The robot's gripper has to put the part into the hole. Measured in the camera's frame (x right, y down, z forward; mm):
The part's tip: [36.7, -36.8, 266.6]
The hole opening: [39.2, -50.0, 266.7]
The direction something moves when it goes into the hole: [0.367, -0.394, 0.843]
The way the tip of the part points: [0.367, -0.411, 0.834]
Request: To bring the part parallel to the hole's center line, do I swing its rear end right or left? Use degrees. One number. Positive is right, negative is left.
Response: 0
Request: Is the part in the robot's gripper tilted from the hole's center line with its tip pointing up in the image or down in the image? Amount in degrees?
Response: Up, 1 degree
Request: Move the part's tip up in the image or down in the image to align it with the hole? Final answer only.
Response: Up
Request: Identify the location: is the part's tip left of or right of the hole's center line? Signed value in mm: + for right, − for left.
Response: -0.2
